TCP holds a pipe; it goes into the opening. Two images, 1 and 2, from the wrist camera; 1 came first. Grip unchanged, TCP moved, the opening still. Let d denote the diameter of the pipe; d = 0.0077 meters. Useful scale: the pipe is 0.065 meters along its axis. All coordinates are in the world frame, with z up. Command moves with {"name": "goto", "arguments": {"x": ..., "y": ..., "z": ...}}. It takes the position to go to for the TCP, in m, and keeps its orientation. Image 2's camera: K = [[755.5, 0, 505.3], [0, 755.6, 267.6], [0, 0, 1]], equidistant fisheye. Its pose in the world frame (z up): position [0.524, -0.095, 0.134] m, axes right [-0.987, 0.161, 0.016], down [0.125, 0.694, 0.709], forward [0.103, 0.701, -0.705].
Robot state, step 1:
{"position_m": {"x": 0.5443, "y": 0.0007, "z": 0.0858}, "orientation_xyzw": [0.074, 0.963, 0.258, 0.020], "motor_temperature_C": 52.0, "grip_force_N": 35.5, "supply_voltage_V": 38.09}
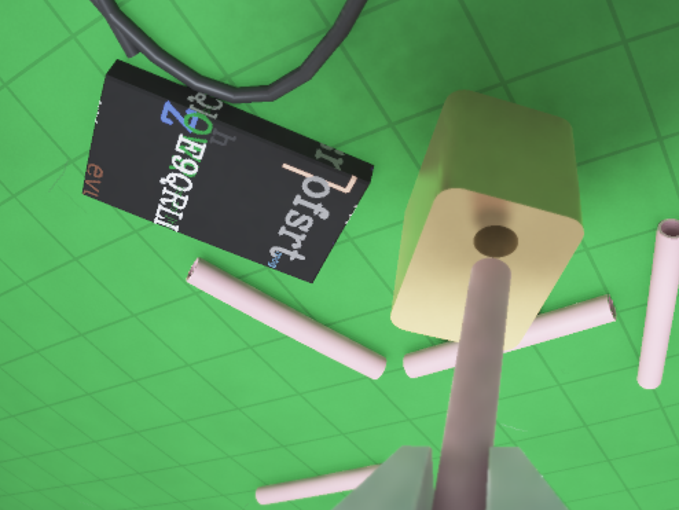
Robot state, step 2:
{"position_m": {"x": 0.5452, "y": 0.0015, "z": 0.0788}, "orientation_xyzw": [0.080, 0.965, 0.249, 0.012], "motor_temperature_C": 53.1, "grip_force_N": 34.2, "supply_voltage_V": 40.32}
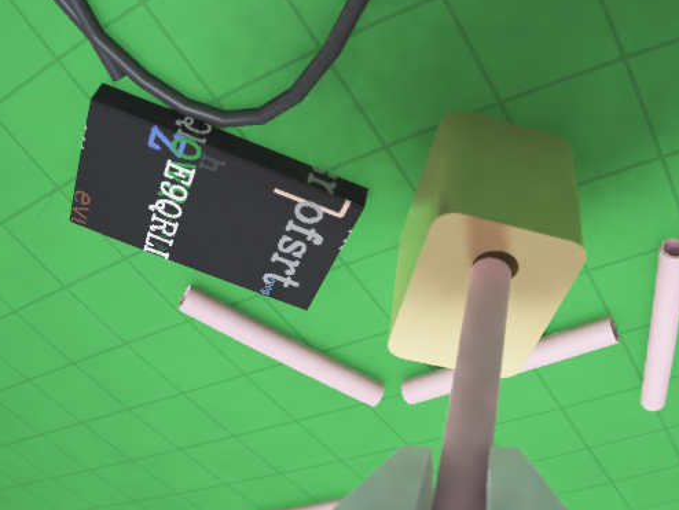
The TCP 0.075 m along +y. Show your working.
Now at {"x": 0.5452, "y": 0.0015, "z": 0.0788}
Move by {"x": 0.0000, "y": 0.0750, "z": 0.0000}
x: 0.5452 + 0.0000 = 0.5452
y: 0.0015 + 0.0750 = 0.0765
z: 0.0788 + 0.0000 = 0.0788
Answer: {"name": "goto", "arguments": {"x": 0.5452, "y": 0.0765, "z": 0.0788}}
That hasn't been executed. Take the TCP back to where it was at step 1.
{"name": "goto", "arguments": {"x": 0.5443, "y": 0.0007, "z": 0.0858}}
